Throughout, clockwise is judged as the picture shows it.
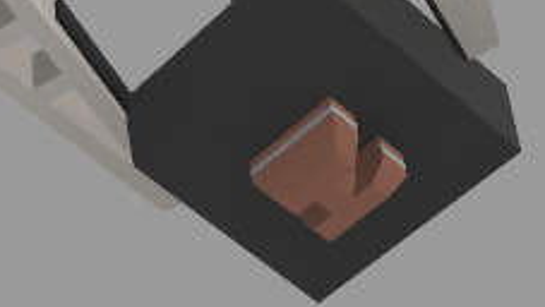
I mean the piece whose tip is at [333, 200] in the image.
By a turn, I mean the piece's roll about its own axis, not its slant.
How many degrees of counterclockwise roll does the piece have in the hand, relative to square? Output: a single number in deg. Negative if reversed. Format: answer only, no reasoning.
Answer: +15

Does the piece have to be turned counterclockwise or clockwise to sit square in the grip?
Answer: Clockwise
